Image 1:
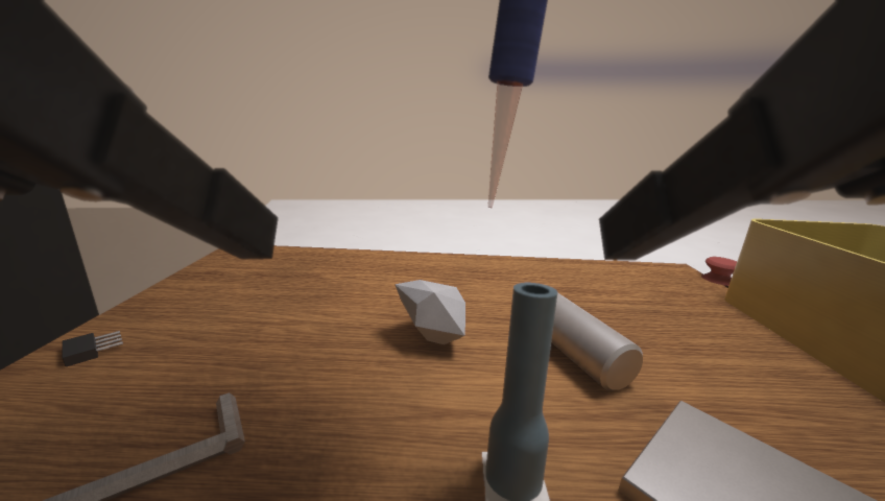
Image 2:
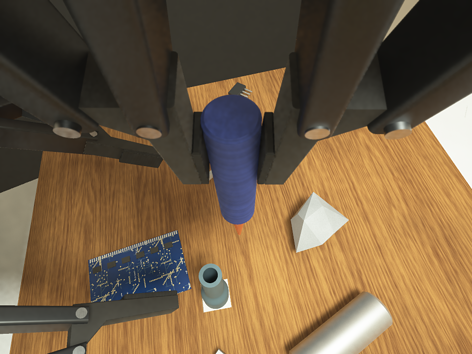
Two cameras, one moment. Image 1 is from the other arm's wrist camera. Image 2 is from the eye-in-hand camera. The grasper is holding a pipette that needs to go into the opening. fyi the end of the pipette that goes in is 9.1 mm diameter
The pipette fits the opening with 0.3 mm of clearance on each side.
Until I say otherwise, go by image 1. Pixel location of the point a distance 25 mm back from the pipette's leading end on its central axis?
(500, 141)
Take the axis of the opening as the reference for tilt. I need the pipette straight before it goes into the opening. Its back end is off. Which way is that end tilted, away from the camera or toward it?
Toward the camera.
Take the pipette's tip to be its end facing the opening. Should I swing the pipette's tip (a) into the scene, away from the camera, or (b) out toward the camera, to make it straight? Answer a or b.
b
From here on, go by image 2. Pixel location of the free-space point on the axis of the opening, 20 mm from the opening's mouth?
(208, 267)
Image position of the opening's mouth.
(210, 275)
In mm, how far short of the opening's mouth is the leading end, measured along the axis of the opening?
25.4 mm
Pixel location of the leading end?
(239, 233)
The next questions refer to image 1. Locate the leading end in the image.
(490, 207)
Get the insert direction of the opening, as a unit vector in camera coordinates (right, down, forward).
[-0.05, 0.97, 0.24]
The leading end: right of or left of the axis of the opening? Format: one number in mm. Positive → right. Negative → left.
-19.2
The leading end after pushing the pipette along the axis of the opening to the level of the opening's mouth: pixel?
(485, 269)
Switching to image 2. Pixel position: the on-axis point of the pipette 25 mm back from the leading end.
(238, 221)
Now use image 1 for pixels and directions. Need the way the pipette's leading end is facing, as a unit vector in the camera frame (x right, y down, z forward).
[-0.12, 0.95, 0.29]
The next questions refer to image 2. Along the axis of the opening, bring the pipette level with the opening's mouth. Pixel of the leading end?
(238, 246)
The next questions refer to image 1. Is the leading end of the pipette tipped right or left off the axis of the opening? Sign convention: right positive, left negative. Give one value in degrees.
-5
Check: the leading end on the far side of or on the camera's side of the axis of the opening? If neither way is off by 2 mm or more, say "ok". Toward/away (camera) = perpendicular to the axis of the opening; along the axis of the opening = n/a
Far side
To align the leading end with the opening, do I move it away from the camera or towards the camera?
Towards
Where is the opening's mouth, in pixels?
(535, 289)
